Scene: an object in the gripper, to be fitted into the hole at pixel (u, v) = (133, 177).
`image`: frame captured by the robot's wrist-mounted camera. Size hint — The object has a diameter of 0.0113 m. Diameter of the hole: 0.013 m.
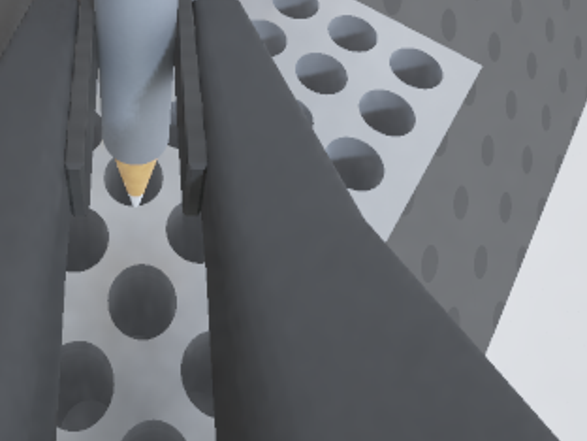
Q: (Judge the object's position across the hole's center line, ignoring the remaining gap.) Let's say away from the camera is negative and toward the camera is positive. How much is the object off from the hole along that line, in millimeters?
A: +9.4 mm
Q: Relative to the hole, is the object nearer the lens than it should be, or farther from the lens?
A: Nearer
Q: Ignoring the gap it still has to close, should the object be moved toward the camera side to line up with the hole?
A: No
